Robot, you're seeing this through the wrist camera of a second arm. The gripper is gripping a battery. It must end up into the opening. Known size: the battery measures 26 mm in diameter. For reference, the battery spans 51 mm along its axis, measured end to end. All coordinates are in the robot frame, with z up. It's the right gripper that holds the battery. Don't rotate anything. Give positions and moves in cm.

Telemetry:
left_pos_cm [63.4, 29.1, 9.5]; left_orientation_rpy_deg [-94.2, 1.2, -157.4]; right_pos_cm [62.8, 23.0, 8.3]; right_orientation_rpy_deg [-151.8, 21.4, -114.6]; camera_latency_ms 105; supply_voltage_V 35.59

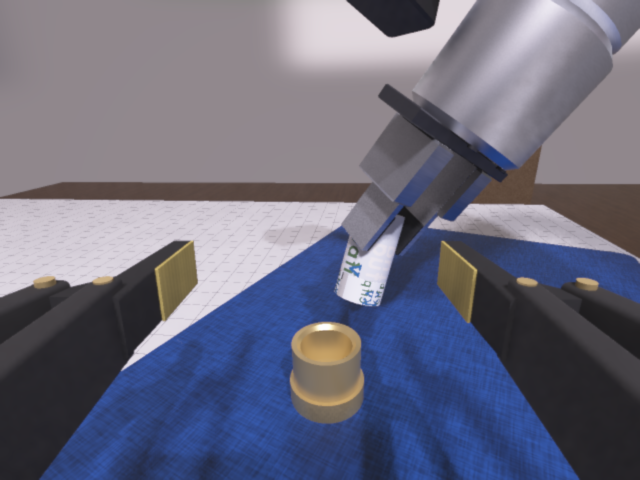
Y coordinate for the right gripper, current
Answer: 23.0

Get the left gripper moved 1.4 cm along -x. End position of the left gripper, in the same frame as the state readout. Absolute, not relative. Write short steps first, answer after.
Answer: Now at [63.4, 29.1, 9.5]
Move by [-1.4, 0.0, 0.0]
x: 63.4 - 1.4 = 62.0
y: 29.1 + 0.0 = 29.1
z: 9.5 + 0.0 = 9.5
Answer: [62.0, 29.1, 9.5]

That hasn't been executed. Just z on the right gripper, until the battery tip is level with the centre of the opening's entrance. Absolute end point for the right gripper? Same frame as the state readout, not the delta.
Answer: [62.8, 23.0, 6.6]
